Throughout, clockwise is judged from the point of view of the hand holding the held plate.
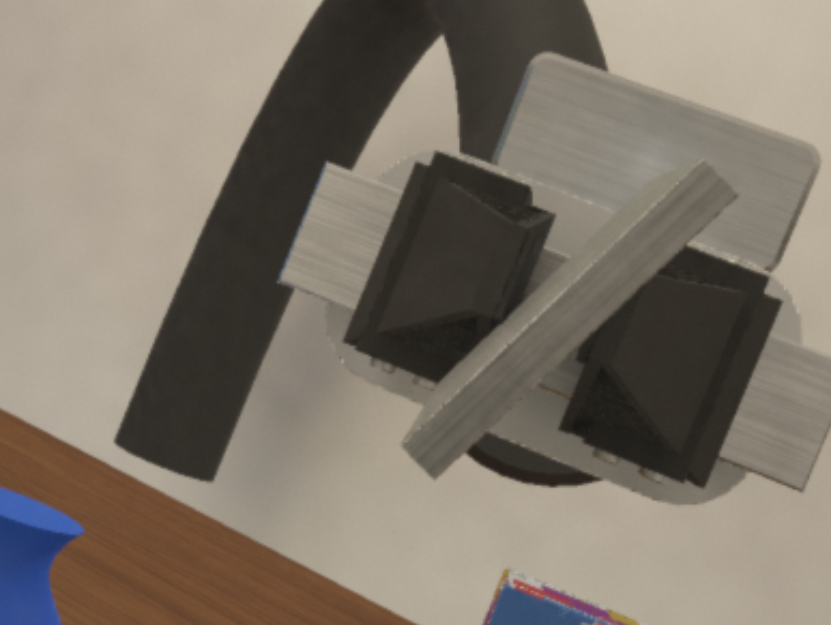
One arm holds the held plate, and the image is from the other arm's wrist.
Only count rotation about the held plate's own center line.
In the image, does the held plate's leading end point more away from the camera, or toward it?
toward

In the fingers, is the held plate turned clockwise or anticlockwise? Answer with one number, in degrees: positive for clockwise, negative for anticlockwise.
-24
